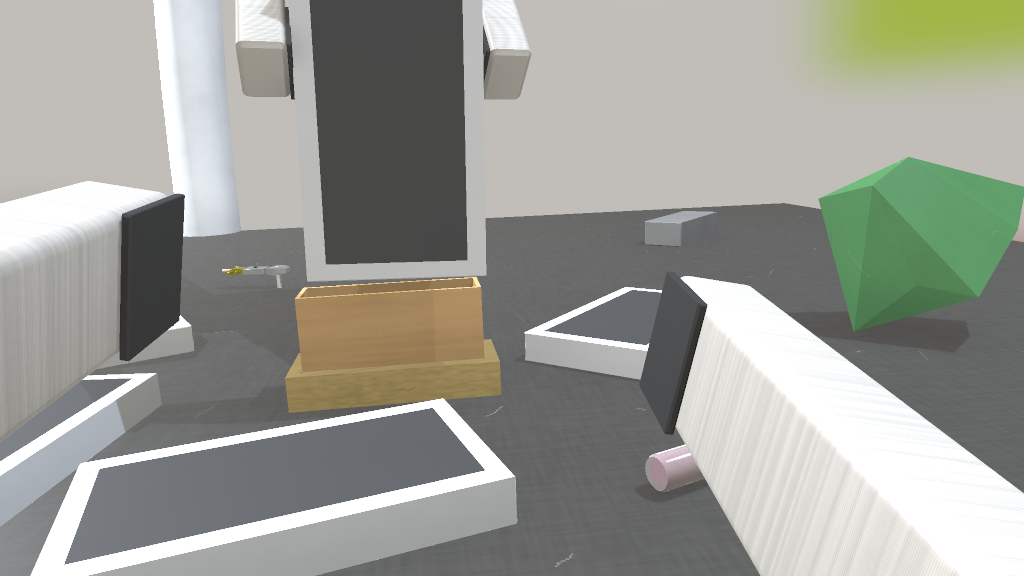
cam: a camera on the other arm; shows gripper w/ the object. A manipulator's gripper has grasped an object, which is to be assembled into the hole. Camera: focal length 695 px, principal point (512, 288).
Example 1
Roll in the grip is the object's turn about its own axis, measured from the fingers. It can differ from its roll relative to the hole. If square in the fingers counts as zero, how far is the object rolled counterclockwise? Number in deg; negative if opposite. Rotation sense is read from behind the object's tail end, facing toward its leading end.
-8
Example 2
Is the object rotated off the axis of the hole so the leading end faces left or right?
left
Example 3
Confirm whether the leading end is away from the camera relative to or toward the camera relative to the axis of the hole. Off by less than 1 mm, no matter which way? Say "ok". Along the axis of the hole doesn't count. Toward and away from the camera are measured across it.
toward
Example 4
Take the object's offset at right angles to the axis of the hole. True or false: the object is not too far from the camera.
True
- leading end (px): (398, 275)
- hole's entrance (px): (390, 287)
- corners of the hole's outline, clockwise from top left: (306, 288), (472, 277), (476, 286), (299, 297)
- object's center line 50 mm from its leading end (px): (391, 106)
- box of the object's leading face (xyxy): [307, 269, 486, 282]
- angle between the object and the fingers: 44 degrees
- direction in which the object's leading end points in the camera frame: [0.01, 0.98, 0.20]
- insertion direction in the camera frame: [0.04, 0.98, 0.21]
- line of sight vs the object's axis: 79 degrees
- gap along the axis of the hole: 7 mm
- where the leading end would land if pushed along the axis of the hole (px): (400, 299)
